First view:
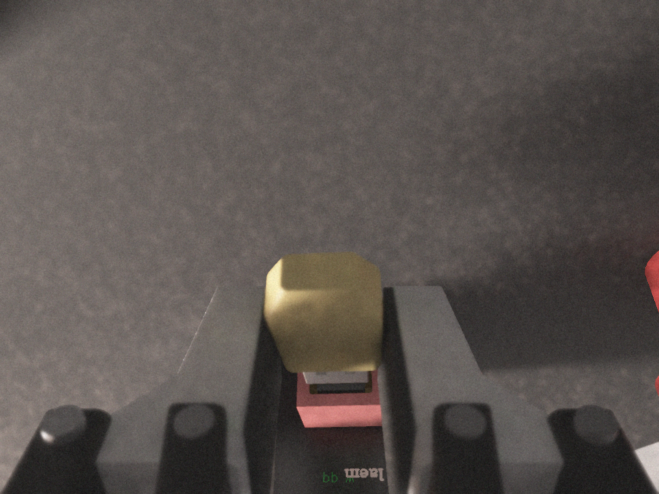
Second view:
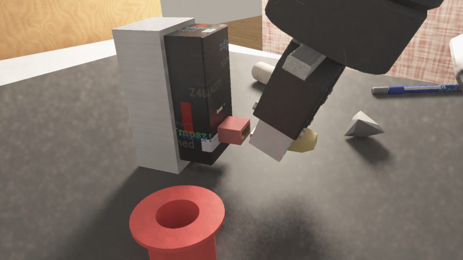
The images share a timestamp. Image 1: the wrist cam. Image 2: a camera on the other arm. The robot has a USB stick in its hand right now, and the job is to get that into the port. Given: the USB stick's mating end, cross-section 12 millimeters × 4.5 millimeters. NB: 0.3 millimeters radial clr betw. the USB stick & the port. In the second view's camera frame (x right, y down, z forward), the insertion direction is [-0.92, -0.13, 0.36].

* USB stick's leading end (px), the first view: (337, 372)
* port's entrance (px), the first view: (340, 381)
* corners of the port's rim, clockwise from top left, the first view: (309, 369), (371, 368), (372, 392), (309, 394)
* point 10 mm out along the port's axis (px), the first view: (337, 362)
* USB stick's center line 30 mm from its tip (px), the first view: (324, 299)
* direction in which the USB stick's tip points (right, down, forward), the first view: [0.08, 0.54, 0.84]
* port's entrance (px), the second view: (245, 131)
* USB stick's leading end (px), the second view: (253, 132)
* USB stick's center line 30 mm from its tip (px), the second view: (301, 139)
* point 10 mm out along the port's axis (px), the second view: (260, 133)
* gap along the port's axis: 5.0 mm
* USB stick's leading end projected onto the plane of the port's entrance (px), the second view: (245, 131)
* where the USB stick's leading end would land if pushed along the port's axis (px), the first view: (339, 381)

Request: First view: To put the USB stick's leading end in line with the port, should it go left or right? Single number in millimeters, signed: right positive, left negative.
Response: 0.3

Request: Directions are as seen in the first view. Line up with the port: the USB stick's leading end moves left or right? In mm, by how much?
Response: right, 0.3 mm
